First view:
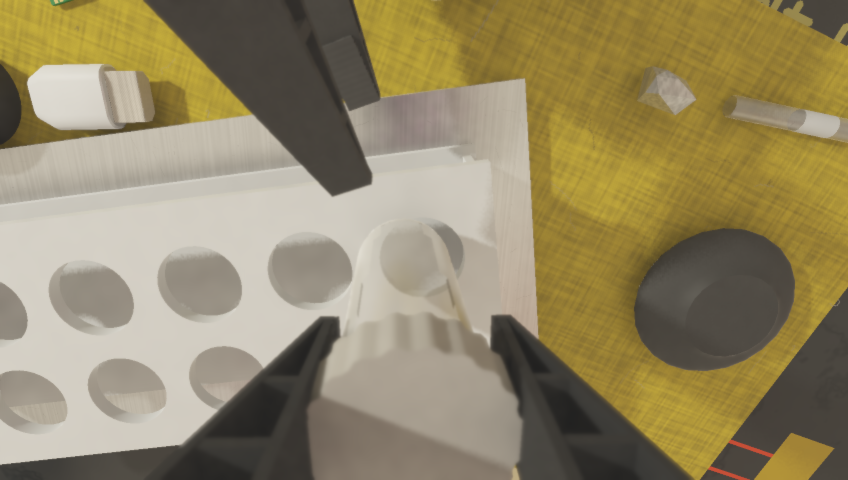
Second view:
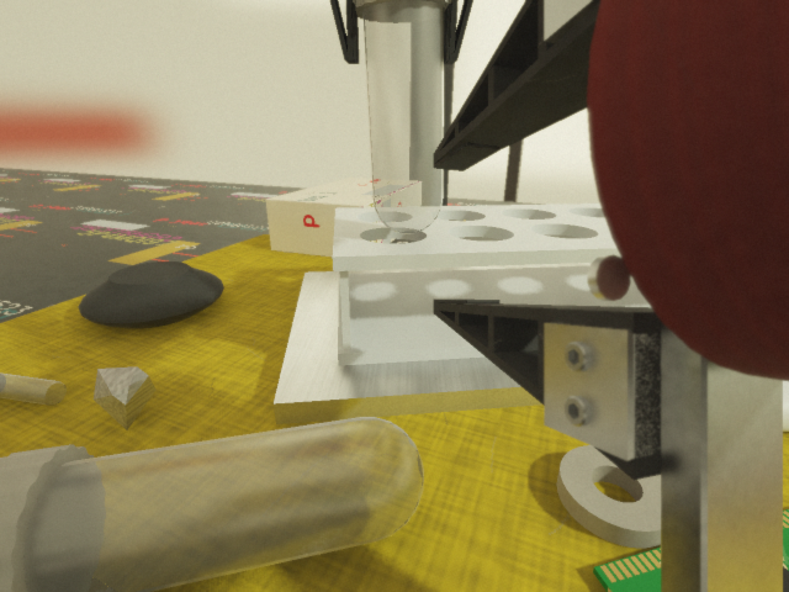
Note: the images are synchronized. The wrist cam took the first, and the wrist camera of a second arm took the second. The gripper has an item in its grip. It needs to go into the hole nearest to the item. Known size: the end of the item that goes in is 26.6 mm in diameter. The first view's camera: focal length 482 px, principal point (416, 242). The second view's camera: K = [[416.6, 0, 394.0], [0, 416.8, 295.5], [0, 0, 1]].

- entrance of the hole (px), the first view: (422, 258)
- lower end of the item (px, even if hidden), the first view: (402, 249)
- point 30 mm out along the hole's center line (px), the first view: (424, 299)
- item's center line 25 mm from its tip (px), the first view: (404, 282)
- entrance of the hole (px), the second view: (393, 234)
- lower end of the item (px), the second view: (408, 232)
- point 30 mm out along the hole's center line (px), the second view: (393, 156)
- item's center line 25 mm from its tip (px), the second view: (407, 166)
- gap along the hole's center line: 2.0 mm
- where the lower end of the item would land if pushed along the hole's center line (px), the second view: (408, 237)
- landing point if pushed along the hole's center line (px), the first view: (402, 247)

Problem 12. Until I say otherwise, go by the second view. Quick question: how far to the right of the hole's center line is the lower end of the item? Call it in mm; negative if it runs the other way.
6.2

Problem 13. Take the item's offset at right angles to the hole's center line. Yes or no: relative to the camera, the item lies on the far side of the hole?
No

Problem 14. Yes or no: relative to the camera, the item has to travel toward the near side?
No

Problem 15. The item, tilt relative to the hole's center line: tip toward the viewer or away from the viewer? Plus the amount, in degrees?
0°

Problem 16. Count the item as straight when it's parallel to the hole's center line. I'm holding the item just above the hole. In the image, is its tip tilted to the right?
Yes

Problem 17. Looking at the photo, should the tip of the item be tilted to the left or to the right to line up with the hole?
To the left.
